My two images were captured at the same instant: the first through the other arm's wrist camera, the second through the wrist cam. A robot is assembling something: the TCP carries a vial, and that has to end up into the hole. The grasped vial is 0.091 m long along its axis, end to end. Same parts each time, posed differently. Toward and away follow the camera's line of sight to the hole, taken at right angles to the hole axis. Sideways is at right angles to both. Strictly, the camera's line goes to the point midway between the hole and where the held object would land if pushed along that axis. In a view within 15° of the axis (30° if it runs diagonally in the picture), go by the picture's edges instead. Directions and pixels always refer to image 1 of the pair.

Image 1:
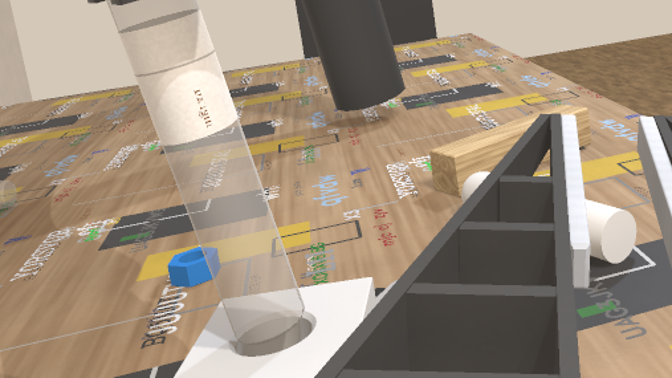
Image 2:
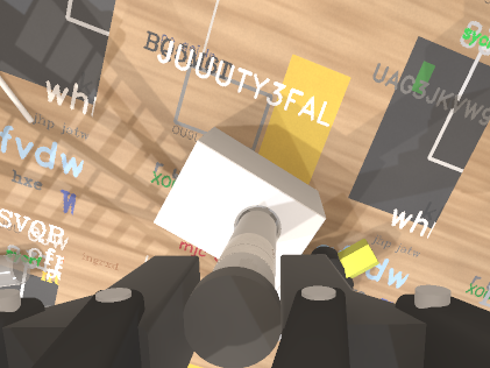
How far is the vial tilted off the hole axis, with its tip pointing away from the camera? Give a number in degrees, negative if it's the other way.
+1.8
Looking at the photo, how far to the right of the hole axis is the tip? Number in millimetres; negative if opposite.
0
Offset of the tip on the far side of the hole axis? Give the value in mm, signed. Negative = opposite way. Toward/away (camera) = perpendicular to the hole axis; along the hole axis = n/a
0
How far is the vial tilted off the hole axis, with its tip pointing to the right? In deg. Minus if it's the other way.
+8.3

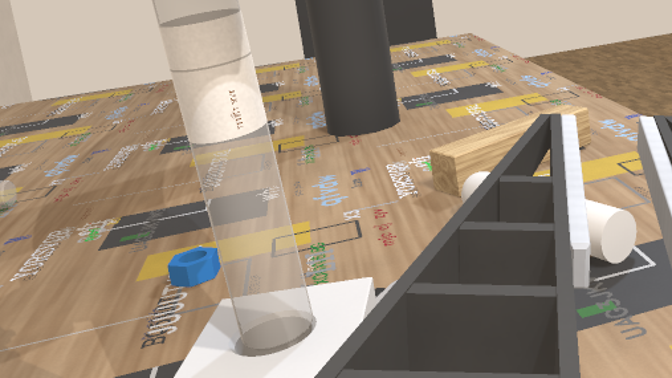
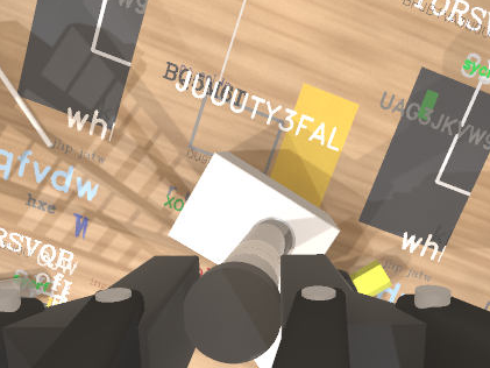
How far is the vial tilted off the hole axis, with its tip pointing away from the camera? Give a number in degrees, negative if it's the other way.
+2.9
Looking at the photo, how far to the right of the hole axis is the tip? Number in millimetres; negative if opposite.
+1
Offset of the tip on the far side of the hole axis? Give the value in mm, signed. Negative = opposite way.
-2
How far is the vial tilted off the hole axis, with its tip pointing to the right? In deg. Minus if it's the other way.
+3.2

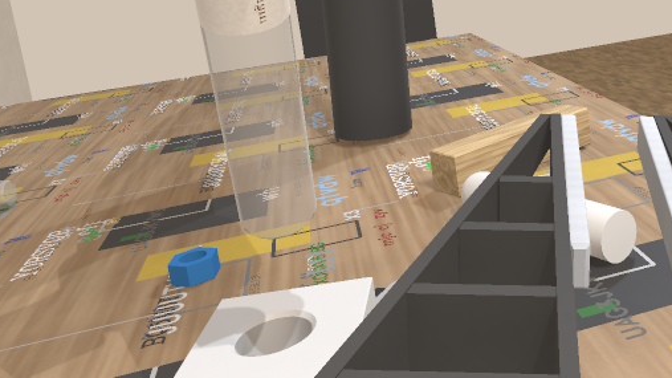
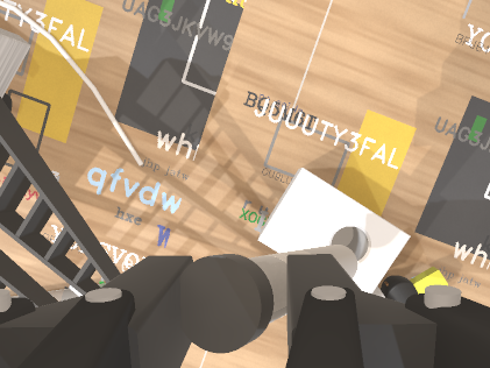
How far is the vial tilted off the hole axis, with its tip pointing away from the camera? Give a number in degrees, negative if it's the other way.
+21.9
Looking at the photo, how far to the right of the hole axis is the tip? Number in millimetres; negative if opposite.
+5
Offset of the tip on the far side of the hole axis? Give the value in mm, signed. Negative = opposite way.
-7

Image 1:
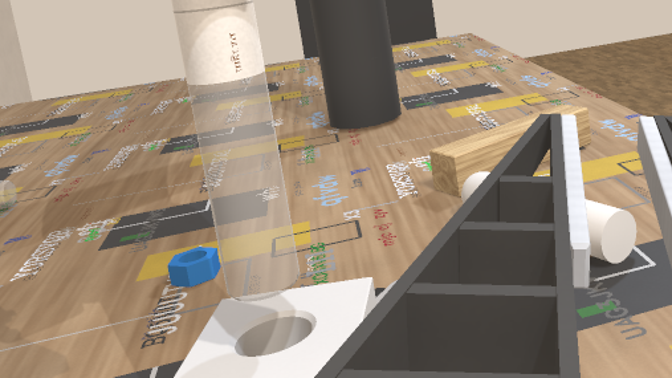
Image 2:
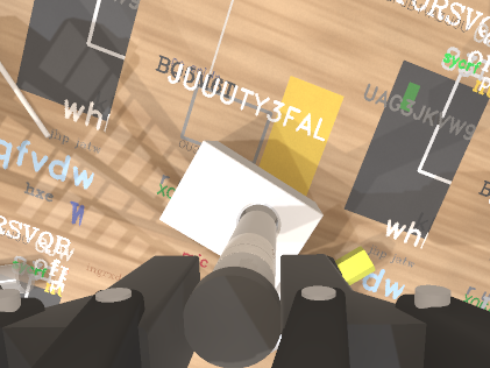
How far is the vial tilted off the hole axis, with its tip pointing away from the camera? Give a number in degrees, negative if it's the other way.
0.0
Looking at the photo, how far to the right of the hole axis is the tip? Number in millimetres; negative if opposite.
0
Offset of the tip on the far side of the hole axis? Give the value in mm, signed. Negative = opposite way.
0
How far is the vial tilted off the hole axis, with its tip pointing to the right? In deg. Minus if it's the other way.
0.0

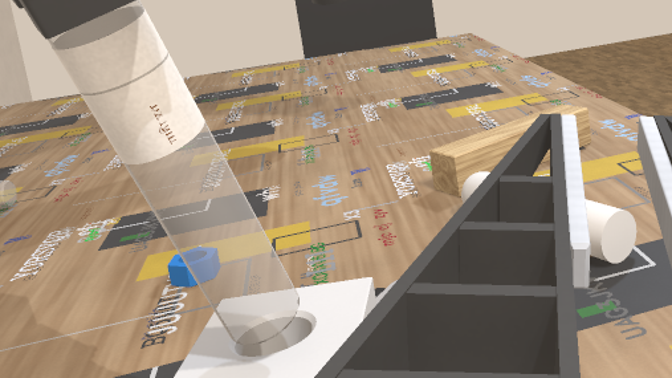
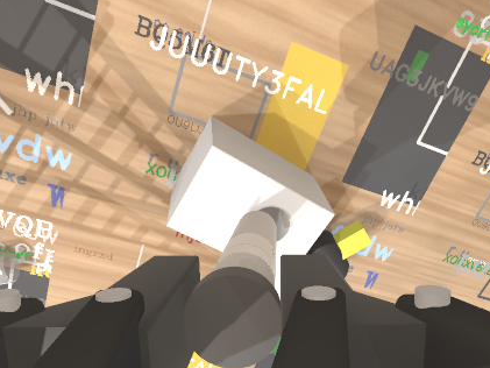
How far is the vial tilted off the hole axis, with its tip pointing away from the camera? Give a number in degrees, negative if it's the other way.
+12.4
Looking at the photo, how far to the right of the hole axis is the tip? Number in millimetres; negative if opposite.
-1
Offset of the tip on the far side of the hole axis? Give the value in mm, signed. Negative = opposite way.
-6
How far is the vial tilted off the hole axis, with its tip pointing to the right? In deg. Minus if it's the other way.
+14.5

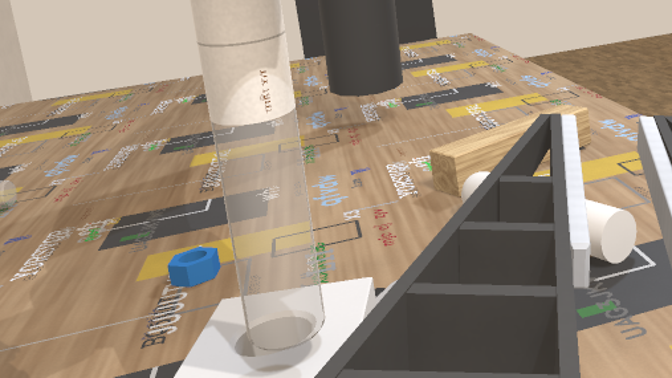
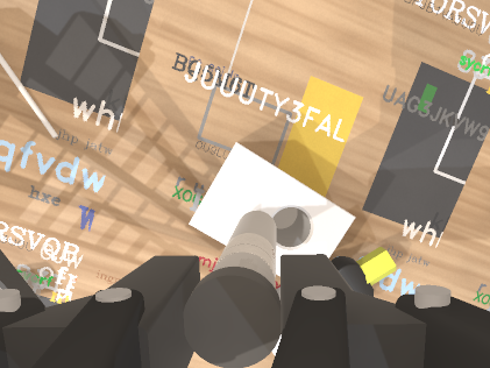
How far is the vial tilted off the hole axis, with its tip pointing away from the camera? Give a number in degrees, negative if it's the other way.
+5.1
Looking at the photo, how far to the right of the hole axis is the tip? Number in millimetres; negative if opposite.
+3
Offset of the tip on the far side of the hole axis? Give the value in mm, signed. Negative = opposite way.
-13
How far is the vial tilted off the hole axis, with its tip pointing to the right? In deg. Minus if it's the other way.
-1.0
